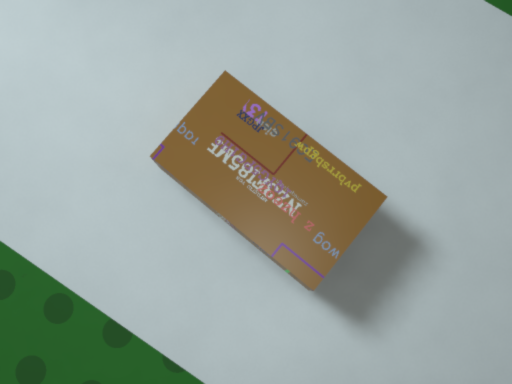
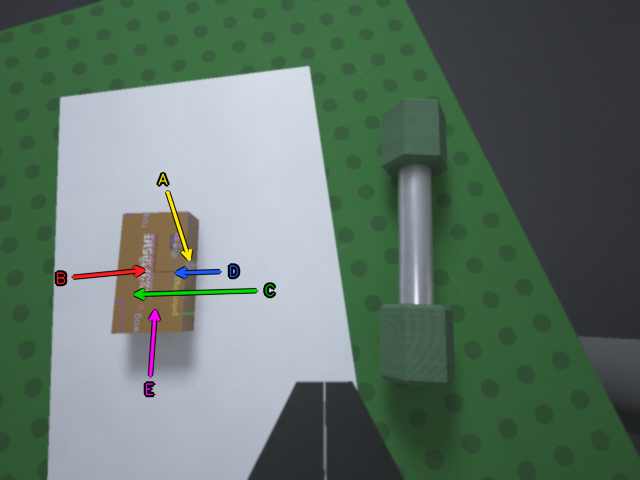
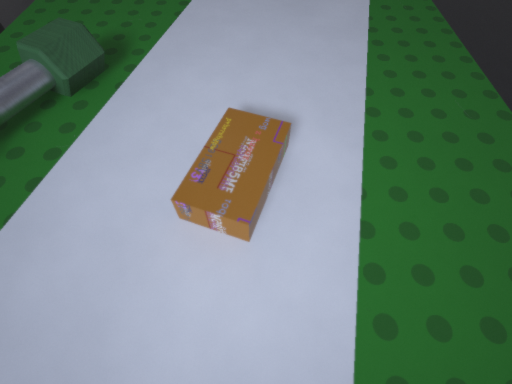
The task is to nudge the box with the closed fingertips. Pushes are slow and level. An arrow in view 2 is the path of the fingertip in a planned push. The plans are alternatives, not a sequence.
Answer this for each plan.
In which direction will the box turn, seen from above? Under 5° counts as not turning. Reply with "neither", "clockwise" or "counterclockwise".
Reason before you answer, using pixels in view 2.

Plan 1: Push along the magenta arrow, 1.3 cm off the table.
Center of mass: [158, 272]
Path: [150, 375] to [155, 311]
The line of the push goes through the center of mass.
That leaves almost no lever to turn it.
Answer: neither

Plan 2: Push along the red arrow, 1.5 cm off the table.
Center of mass: [158, 272]
Path: [73, 277] to [143, 270]
Looking along the push, its line passes 0.2 cm left of the center of mass.
That leaves almost no lever to turn it.
Answer: neither
